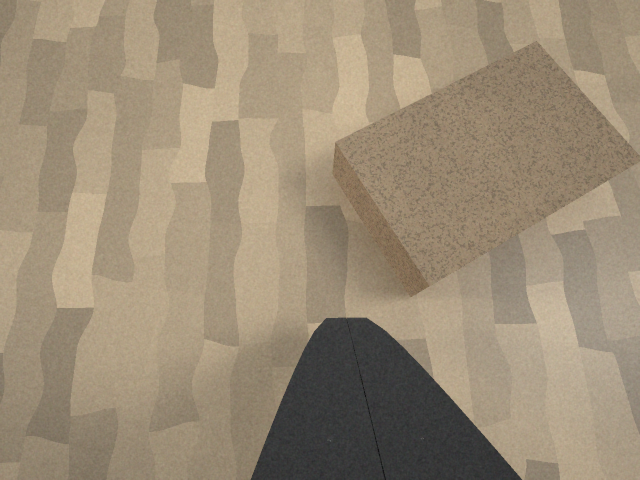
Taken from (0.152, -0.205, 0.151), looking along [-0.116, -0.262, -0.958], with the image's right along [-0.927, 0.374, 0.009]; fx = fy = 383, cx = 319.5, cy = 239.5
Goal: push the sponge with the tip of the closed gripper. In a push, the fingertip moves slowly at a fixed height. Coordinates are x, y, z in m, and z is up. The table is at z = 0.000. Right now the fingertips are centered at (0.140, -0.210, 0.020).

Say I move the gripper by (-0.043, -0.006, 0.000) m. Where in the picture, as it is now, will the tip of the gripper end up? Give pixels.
(450, 264)

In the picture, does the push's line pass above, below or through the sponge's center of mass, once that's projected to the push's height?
Below it

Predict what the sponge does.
It slides, and turns counterclockwise by about 10° (seen from above).

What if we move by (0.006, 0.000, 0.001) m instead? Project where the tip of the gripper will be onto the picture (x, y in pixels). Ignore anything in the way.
(329, 332)

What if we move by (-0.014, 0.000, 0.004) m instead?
(385, 308)
